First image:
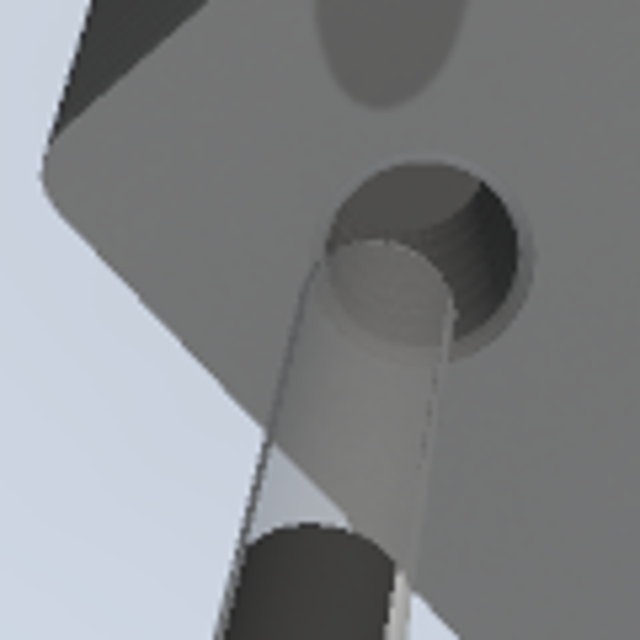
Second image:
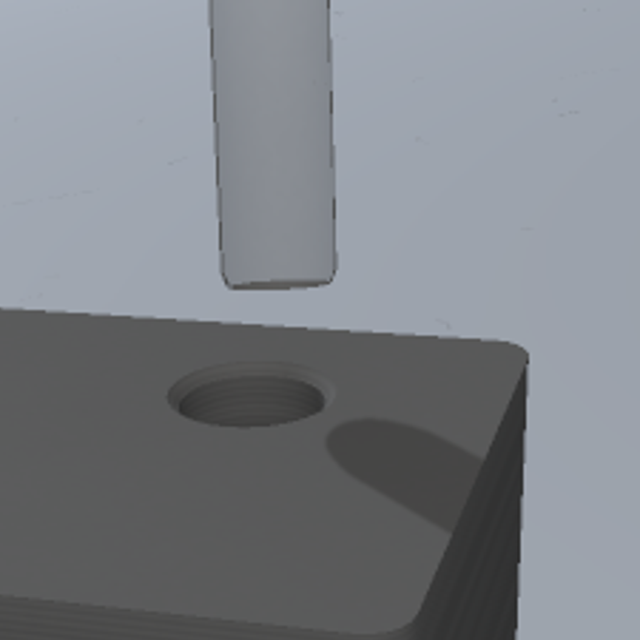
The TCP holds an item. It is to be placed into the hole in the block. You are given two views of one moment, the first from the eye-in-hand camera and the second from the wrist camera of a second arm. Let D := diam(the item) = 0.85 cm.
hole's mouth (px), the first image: [422, 259]
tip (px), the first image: [378, 302]
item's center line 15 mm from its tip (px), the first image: [348, 452]
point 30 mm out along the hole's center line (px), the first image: [452, 446]
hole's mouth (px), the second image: [251, 392]
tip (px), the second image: [279, 285]
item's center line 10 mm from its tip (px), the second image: [274, 143]
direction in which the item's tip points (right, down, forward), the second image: [0.05, 0.95, 0.30]
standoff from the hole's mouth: 7.7 mm
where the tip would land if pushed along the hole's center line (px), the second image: [282, 383]
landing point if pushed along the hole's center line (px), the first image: [374, 261]
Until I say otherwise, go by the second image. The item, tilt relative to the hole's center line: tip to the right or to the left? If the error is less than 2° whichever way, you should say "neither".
neither
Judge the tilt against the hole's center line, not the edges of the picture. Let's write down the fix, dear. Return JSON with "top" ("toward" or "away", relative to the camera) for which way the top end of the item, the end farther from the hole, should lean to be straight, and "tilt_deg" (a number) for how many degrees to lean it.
{"top": "toward", "tilt_deg": 14}
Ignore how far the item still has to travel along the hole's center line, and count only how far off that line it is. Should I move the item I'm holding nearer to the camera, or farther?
I should move it nearer.
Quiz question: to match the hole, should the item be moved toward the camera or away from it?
Toward it
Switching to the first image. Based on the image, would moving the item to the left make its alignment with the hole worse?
Yes
